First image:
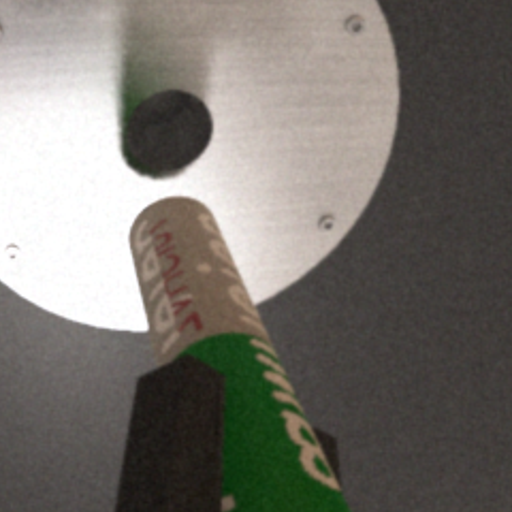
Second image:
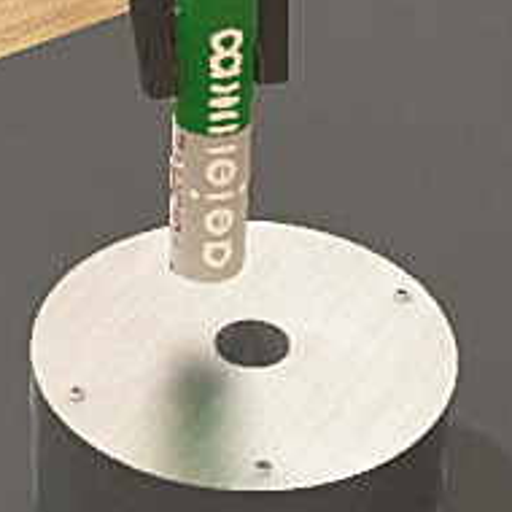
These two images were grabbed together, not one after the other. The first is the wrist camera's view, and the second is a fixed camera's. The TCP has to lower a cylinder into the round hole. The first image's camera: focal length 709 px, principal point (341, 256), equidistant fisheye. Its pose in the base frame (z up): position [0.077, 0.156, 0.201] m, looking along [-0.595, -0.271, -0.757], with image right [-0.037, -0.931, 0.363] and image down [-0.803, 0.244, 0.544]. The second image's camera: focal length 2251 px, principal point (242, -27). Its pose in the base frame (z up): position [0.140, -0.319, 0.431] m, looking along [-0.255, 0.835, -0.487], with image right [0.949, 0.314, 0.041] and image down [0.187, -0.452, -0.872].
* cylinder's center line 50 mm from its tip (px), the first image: (227, 394)
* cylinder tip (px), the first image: (172, 236)
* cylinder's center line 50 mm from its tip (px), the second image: (213, 102)
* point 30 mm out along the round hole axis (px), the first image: (194, 191)
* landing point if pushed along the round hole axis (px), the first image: (159, 193)
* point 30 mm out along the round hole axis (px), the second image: (257, 252)
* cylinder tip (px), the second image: (206, 260)

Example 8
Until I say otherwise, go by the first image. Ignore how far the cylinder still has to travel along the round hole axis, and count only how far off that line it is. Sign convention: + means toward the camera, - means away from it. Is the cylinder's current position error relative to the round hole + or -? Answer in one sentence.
The error is -.

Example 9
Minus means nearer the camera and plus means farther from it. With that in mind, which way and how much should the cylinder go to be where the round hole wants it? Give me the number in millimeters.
-14.7 mm

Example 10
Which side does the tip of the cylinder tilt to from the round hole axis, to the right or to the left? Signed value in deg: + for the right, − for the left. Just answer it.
0
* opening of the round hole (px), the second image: (252, 343)
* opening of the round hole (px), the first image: (170, 131)
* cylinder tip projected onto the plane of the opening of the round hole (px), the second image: (204, 318)
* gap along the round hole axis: 0.0197 m

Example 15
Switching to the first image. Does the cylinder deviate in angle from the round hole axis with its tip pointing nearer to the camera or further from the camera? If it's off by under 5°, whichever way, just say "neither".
neither
